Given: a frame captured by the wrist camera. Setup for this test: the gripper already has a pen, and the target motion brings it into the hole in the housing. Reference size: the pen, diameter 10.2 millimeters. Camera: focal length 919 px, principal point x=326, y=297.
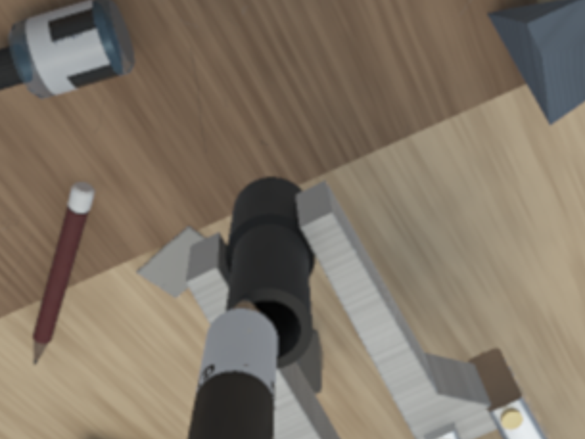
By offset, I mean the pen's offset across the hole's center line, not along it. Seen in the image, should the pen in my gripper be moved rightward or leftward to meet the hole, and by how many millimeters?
Rightward, 3.7 mm
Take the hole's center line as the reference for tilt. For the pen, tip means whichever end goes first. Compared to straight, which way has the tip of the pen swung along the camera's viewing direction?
Toward the camera
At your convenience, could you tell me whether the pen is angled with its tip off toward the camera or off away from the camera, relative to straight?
Toward
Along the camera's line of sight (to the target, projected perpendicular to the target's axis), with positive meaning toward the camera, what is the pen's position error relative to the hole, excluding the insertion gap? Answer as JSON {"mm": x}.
{"mm": 4.8}
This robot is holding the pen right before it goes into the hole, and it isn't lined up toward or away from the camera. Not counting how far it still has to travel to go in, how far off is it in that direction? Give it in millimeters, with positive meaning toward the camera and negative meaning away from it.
+4.8 mm
